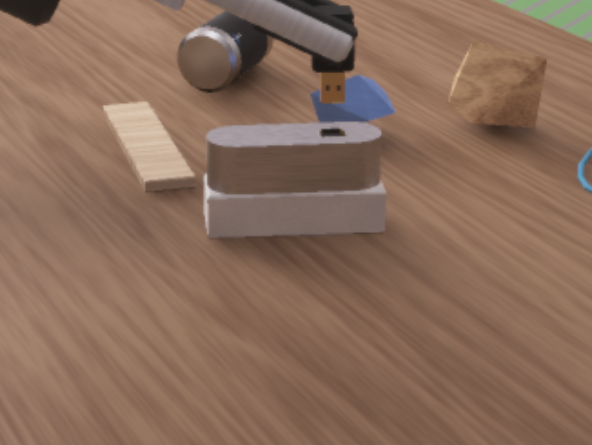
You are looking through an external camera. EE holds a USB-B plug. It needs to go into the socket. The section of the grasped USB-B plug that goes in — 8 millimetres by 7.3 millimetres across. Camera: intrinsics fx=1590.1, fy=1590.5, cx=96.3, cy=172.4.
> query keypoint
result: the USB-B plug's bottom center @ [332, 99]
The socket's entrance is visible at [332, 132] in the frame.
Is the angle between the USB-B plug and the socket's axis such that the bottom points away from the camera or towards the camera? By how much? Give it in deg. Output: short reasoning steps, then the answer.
Bottom at [332, 99]
30 mm back along its center line: [332, 16]
If it were straight, that would be at [333, 15]
The difference has a component of 1.2 px towards the camera
At about 0.83 px/mm, that's 1.2 / 0.83 = 1.4 mm
Its back end leans asin(1.4 / 30) = 3° that way, so its bottom points away from the camera
Final answer: Away, 3 degrees
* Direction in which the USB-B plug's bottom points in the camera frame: [0.06, 0.91, 0.41]
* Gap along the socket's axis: 12.0 mm
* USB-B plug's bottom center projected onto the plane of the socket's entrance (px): [332, 132]
